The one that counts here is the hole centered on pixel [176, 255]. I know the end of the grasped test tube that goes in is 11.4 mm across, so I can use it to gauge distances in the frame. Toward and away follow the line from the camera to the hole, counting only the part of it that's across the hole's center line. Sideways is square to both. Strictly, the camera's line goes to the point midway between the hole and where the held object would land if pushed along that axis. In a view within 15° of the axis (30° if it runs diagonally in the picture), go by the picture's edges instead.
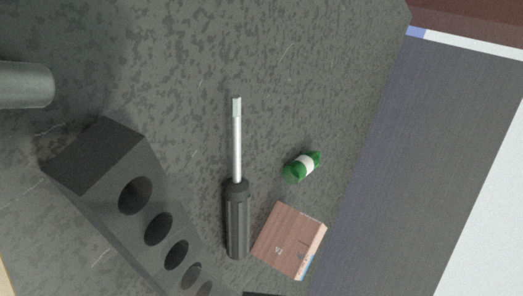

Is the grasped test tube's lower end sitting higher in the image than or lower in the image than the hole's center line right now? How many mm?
5.0 mm lower
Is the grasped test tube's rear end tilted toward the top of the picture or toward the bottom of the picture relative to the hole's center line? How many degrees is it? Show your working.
Tip at [187, 279]
10 mm back along its center line: [208, 293]
If it were straight, that would be at [208, 293]
The difference has a component of 0.0 px toward the bottom of the picture
At about 2.98 px/mm, that's 0.0 / 2.98 = 0.0 mm
Its rear end leans asin(0.0 / 10) = 0° that way
Answer: 0°
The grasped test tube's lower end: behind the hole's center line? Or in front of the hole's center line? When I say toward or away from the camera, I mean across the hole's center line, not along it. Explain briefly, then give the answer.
Tip at [187, 279], hole at [176, 255]
Gap along the axis ≈ 16.4 mm
Pushed straight in, it lands at [157, 257]
Its miss has a component of 14.5 px toward the viewer
Scale that way ≈ 1.26 px/mm
Offset = 14.5 / 1.26 = 11.5 mm
Answer: in front
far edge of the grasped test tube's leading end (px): [193, 282]
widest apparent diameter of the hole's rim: 36 px
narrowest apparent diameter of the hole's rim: 17 px
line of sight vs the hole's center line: 60°
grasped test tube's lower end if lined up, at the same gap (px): [206, 274]
